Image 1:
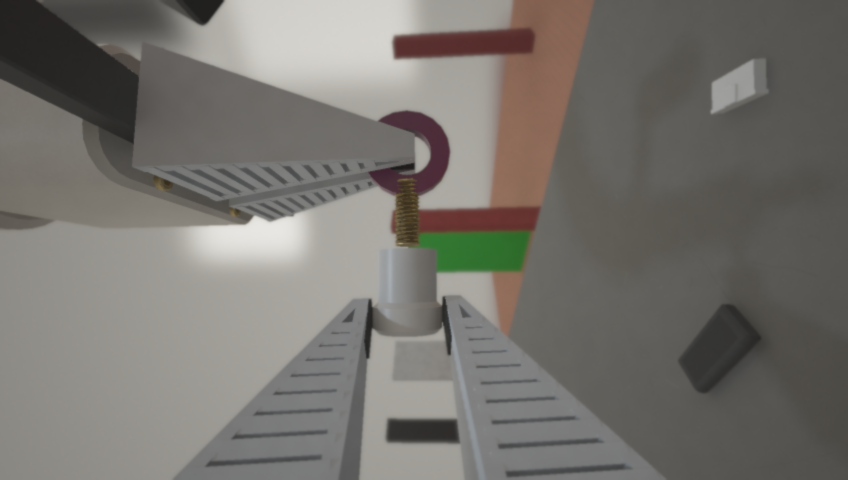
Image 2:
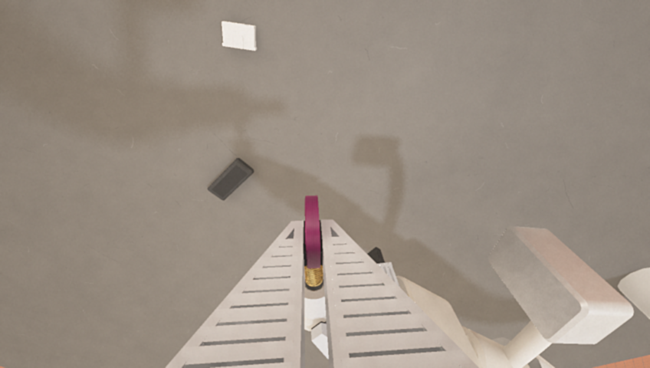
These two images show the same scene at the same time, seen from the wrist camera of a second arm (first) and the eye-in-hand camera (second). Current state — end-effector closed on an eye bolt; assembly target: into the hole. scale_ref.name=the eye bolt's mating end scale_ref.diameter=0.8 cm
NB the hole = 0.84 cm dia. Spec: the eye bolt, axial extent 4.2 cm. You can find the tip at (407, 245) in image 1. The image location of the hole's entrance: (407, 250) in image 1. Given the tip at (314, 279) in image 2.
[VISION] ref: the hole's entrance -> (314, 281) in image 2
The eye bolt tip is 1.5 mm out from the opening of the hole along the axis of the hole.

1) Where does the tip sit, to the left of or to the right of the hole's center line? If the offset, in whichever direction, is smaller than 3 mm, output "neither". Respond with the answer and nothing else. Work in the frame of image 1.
neither
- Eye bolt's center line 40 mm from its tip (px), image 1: (406, 120)
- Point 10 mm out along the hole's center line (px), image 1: (407, 218)
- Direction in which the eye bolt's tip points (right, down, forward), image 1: [0.01, 0.99, -0.12]
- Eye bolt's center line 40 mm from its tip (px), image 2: (311, 207)
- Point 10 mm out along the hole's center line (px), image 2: (313, 266)
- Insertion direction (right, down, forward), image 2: [0.00, 0.84, 0.55]
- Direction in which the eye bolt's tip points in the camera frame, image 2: [0.00, 0.84, 0.55]
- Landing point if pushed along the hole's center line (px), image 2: (314, 281)
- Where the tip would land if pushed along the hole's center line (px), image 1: (407, 250)
